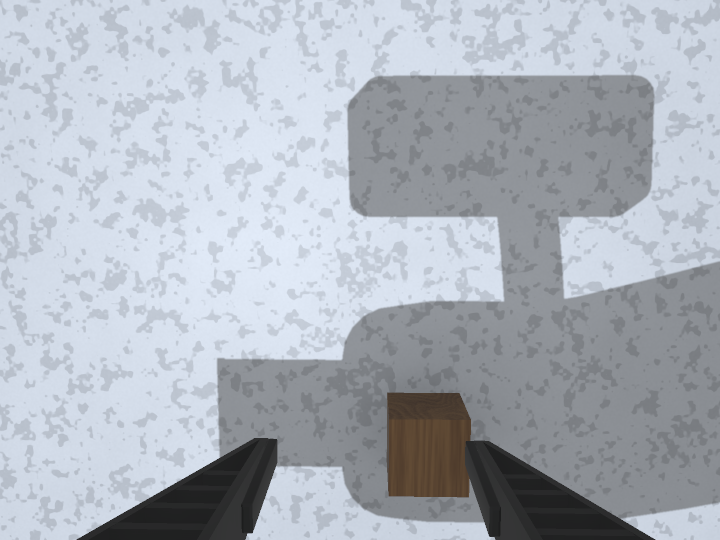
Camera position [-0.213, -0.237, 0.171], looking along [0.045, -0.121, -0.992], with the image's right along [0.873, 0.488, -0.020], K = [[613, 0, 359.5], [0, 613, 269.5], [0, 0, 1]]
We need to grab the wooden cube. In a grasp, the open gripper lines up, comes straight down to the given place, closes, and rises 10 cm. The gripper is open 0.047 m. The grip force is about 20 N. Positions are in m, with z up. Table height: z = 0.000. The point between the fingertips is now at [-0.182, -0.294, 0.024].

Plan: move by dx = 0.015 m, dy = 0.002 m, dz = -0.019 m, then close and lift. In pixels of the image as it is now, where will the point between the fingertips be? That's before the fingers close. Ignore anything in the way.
[422, 441]

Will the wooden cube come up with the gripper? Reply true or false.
true

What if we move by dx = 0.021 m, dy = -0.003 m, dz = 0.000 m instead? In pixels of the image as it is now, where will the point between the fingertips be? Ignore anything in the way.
[438, 499]

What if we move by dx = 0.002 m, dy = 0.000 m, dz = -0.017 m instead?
[376, 427]
